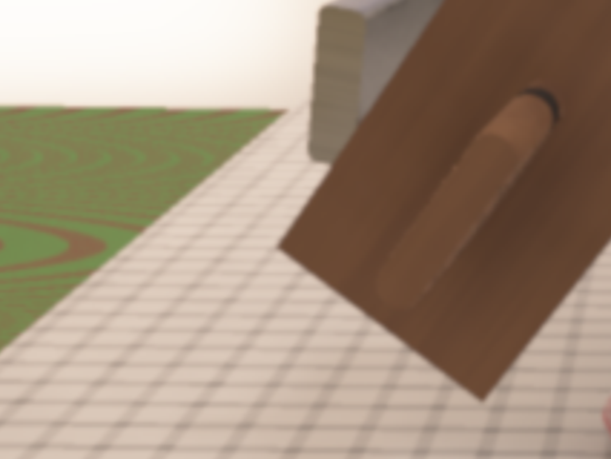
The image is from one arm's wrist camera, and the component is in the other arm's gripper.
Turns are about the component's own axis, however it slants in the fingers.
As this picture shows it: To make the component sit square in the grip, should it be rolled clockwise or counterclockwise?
counterclockwise
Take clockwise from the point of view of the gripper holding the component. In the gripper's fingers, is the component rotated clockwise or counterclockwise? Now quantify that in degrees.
28.0 degrees counterclockwise
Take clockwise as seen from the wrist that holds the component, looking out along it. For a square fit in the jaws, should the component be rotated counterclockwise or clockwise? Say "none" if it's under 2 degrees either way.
clockwise
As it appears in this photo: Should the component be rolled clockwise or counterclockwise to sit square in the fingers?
counterclockwise
